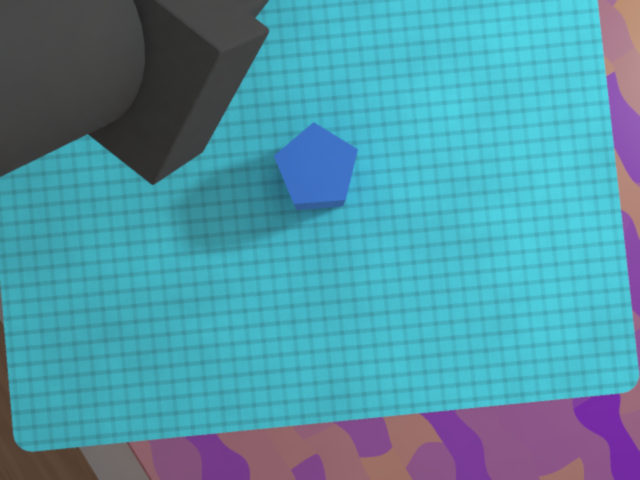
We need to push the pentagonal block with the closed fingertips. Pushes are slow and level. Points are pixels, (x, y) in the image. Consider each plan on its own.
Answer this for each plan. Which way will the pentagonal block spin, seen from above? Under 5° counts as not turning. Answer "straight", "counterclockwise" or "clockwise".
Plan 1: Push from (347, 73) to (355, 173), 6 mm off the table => clockwise
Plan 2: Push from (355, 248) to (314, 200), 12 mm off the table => clockwise
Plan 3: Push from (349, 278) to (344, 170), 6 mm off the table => counterclockwise
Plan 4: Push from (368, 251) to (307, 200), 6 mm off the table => clockwise
